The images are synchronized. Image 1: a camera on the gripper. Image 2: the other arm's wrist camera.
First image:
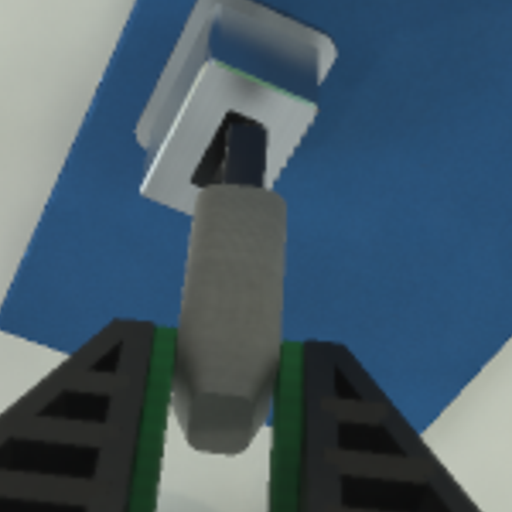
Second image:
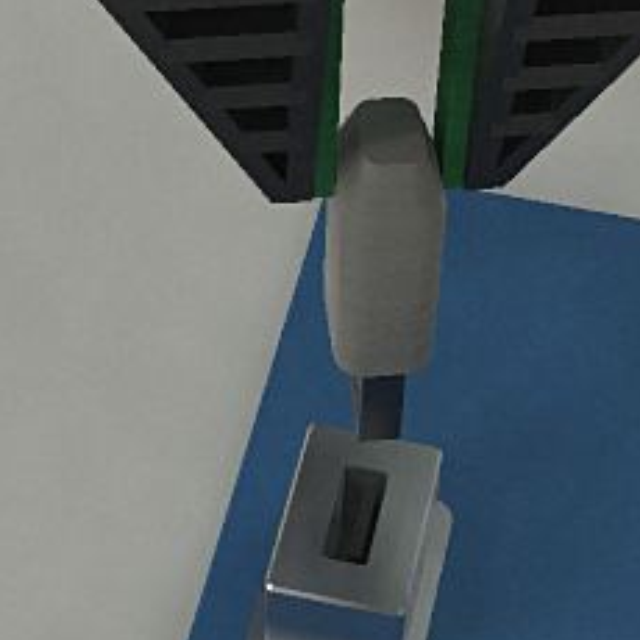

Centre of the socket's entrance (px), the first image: [225, 154]
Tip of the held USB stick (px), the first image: [243, 168]
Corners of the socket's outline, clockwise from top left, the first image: [228, 108], [265, 124], [223, 197], [188, 182]
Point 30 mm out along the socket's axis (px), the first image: [208, 318]
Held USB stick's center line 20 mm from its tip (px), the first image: [232, 284]
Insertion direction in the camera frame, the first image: [0.07, -0.76, 0.65]
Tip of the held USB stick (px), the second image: [371, 396]
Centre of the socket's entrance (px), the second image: [355, 514]
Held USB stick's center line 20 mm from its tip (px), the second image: [380, 272]
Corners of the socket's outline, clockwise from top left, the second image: [345, 464], [389, 473], [366, 566], [320, 557]
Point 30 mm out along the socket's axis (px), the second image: [367, 338]
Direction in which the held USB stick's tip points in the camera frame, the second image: [-0.02, 0.64, 0.77]
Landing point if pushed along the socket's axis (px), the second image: [366, 461]
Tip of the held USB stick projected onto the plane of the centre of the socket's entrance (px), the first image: [248, 109]
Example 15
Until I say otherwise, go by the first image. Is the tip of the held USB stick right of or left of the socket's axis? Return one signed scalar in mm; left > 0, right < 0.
-2.3
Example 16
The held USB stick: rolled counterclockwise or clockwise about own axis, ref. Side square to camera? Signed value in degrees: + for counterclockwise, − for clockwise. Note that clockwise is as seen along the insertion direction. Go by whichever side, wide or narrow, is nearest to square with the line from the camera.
-2
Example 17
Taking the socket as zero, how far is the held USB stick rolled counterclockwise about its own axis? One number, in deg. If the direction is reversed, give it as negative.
19
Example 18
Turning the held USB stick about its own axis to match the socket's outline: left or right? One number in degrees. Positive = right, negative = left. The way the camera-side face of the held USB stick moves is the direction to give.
19
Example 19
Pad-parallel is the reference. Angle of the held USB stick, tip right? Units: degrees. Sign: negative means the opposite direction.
0
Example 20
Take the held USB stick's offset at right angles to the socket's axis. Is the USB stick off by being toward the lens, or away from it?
Toward the lens, 6.8 mm.
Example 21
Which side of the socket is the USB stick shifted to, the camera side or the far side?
The camera side, 6.8 mm.
